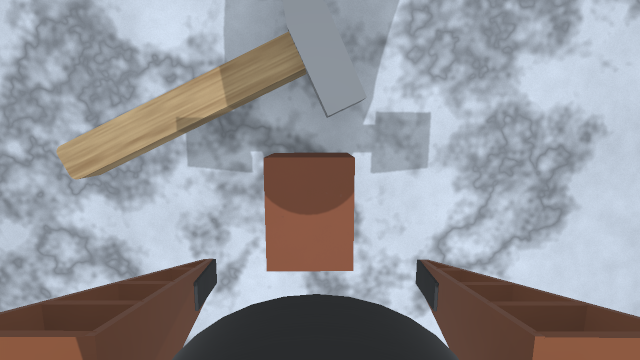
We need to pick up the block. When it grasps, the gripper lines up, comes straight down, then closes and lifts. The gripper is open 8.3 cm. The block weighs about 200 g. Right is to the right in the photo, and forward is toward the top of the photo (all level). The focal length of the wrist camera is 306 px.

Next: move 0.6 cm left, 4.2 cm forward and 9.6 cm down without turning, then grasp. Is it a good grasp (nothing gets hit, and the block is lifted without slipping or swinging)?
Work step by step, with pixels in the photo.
Open fingertips: (250, 154) and (367, 155)
Their height above the table: 2.9 cm
Way in: clear.
The fingers overlap it by 2.2 cm from their tips.
Width at the pads: 5.7 cm
Once gripped, the pads press on it head-on.
Weight: about 200 g
Center of mass: (310, 206), 3.8 cm horizontally from the middle of where it's gripped
The pads can hold that.
Answer: Yes.
